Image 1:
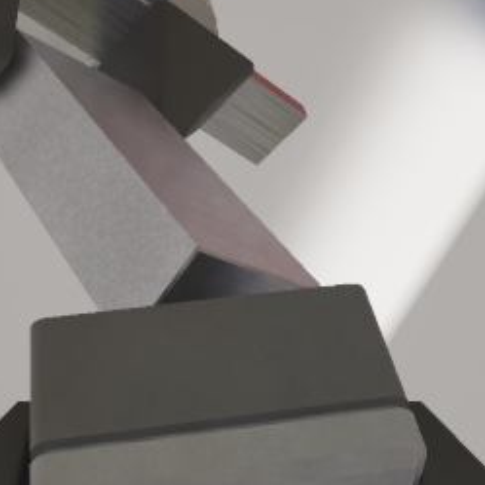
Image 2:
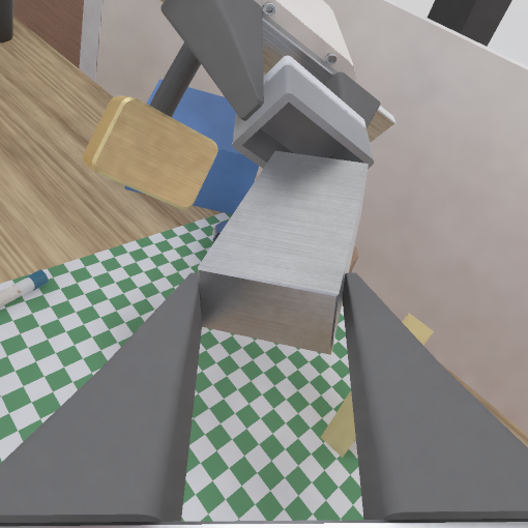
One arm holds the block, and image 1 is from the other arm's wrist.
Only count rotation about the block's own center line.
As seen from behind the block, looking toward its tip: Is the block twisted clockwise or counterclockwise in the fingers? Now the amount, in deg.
2 degrees clockwise

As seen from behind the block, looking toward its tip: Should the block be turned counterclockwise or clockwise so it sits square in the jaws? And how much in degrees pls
2 degrees counterclockwise

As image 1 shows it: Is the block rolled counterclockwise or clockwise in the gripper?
Counterclockwise

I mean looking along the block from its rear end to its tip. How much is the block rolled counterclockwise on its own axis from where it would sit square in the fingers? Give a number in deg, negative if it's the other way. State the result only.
-2
